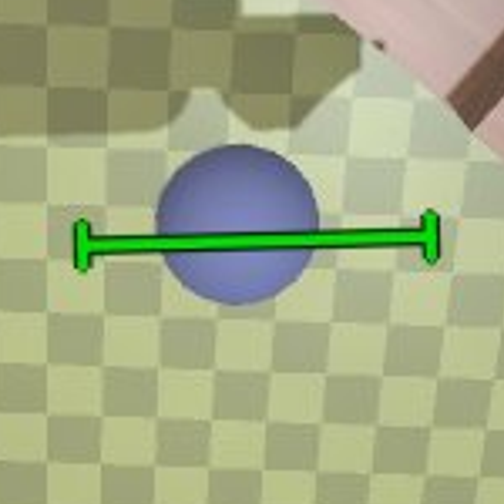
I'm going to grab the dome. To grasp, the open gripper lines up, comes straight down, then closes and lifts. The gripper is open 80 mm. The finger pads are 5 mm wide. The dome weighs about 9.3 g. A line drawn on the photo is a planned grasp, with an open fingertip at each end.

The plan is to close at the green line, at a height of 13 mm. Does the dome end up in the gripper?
No.
